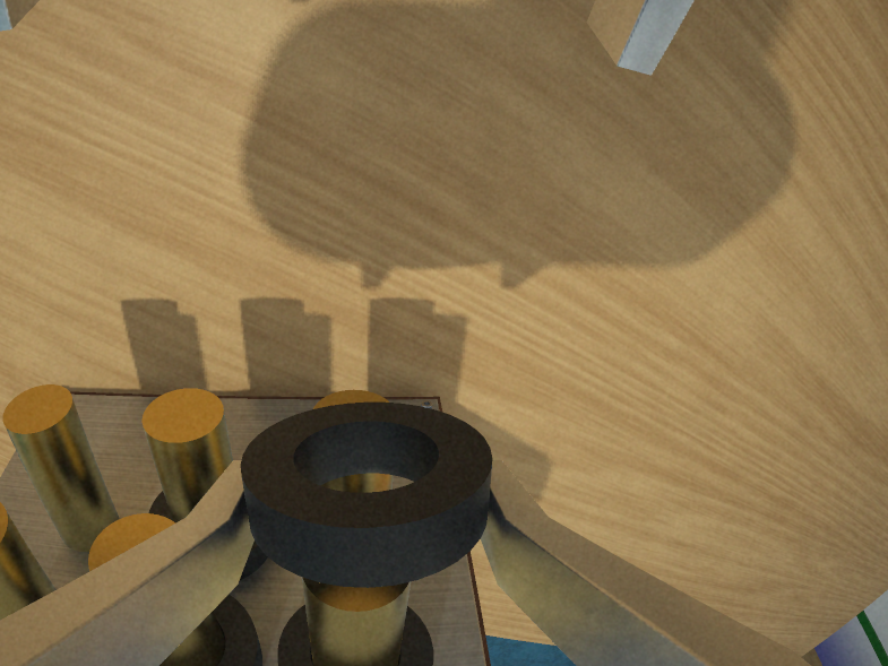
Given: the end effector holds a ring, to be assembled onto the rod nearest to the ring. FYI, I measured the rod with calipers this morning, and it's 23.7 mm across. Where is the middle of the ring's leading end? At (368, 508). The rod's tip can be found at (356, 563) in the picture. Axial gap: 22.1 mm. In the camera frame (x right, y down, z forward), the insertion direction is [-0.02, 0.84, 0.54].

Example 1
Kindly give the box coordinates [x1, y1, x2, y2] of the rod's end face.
[300, 521, 412, 611]

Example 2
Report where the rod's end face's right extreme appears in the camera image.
(412, 564)

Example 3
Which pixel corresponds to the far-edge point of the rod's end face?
(358, 520)

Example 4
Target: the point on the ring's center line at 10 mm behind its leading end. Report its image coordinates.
(366, 460)

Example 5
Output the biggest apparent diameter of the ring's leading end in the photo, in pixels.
238

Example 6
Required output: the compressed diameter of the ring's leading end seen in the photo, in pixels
136

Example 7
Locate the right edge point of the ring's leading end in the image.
(485, 503)

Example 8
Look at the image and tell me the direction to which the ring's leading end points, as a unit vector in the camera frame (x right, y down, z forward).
[0.03, 0.95, 0.30]

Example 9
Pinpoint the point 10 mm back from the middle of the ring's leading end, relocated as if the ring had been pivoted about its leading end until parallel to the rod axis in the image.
(369, 470)

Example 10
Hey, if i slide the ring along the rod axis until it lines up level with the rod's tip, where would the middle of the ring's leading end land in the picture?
(365, 575)

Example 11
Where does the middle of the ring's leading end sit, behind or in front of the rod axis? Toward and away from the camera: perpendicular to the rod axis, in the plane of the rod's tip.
in front

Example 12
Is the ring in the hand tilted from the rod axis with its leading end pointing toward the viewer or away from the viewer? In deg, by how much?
15 degrees toward

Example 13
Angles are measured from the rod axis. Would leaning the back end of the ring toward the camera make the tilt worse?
No

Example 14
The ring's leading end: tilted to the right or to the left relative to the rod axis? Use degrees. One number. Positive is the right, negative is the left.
3

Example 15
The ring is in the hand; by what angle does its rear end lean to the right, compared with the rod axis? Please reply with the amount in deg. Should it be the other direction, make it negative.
-3
